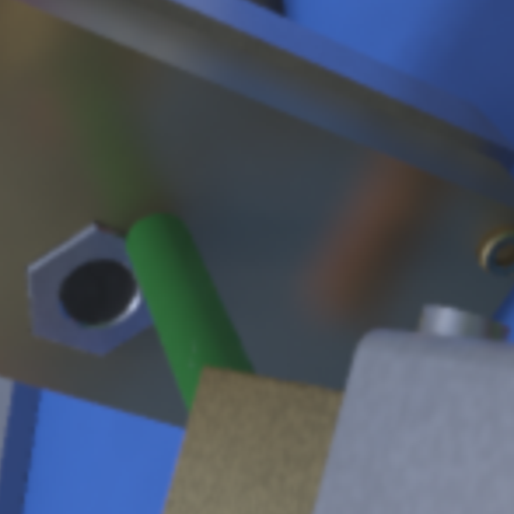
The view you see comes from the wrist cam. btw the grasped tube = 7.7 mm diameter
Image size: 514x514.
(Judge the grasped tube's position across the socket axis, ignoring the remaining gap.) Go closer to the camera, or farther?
Farther.
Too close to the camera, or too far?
Too close.
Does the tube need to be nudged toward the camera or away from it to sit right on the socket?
Away from it
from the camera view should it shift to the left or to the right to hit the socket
to the left
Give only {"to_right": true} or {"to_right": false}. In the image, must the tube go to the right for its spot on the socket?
{"to_right": false}
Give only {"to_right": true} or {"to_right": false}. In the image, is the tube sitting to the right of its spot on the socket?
{"to_right": true}
